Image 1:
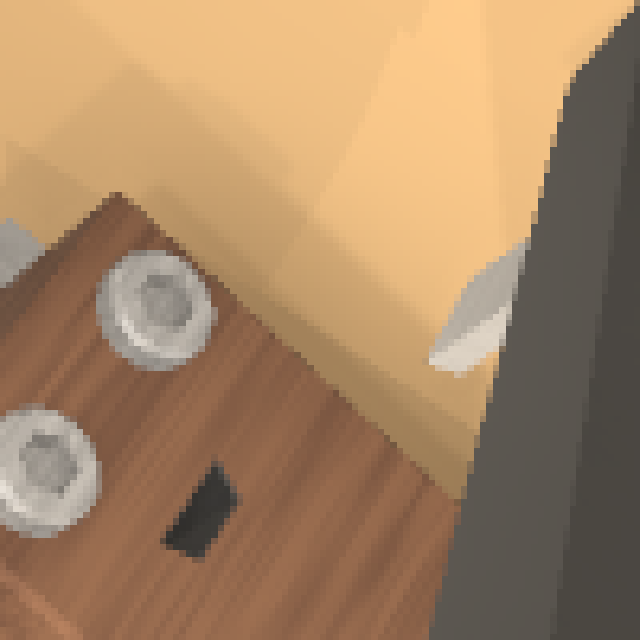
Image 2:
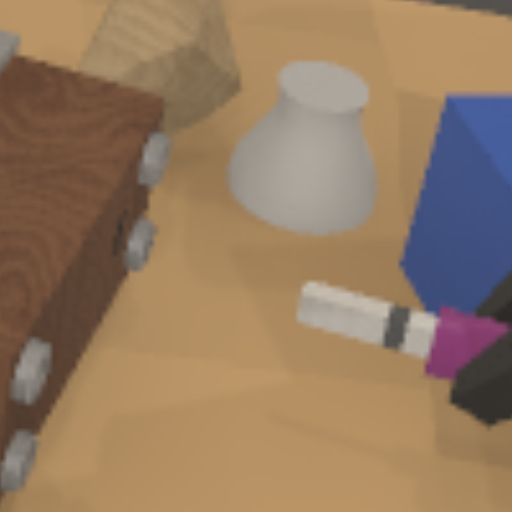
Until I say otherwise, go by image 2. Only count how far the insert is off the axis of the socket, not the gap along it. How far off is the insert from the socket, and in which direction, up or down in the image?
1.1 mm down
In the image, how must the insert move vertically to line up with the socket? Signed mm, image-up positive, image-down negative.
+1.1 mm
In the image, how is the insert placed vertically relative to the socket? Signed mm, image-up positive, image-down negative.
-1.1 mm
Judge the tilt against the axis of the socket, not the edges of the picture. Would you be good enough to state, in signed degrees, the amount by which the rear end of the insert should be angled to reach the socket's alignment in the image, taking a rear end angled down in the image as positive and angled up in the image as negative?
+2°
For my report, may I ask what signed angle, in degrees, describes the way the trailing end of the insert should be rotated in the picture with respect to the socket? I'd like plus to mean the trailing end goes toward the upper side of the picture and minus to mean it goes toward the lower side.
-2°
